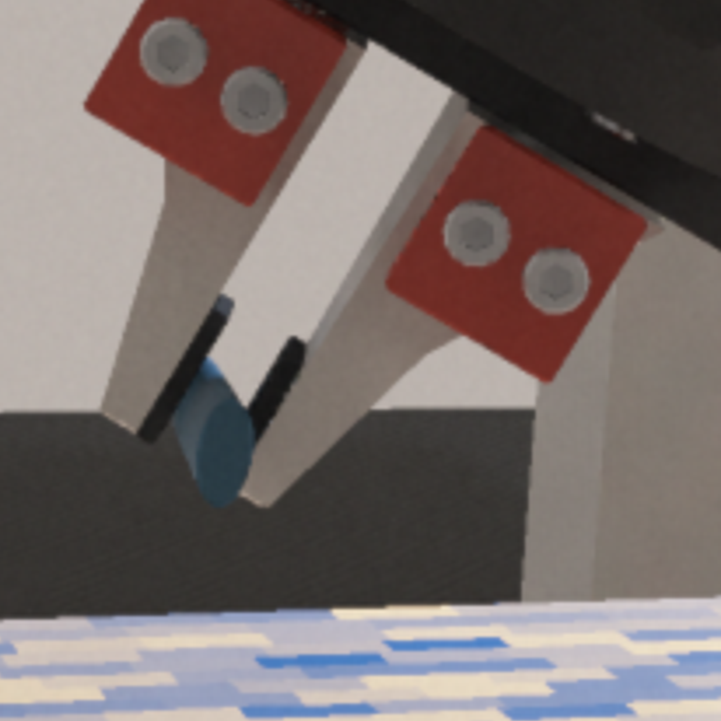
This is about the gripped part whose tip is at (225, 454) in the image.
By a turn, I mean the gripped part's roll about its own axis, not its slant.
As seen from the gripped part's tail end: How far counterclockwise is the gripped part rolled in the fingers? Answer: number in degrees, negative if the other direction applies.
-22
